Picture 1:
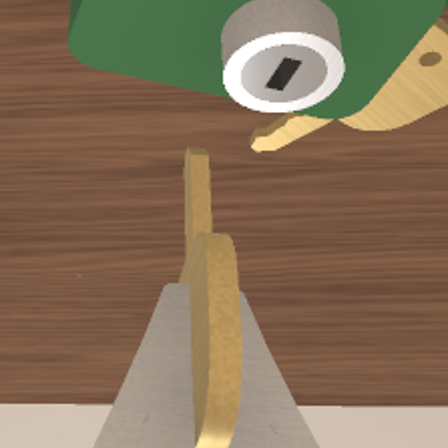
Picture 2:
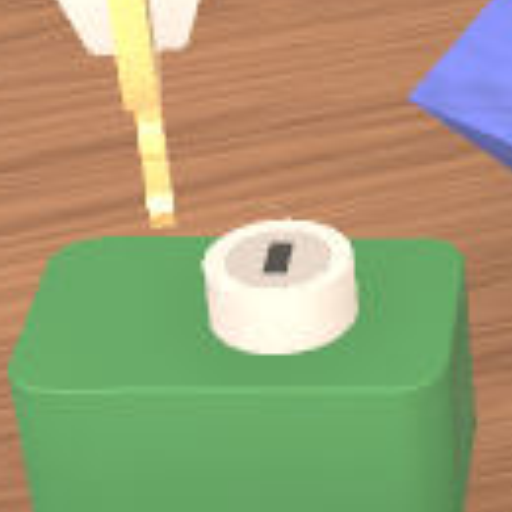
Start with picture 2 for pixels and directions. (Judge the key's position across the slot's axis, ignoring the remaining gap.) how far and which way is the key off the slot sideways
12.2 mm left
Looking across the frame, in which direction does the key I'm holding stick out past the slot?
To the left.
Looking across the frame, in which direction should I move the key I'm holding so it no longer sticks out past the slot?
To the right.
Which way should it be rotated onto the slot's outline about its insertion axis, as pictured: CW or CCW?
CW
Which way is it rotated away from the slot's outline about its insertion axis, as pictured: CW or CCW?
CCW
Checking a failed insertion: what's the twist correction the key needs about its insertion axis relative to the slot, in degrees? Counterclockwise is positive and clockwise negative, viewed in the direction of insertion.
-11°
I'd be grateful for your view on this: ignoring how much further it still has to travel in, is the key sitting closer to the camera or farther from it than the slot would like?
closer
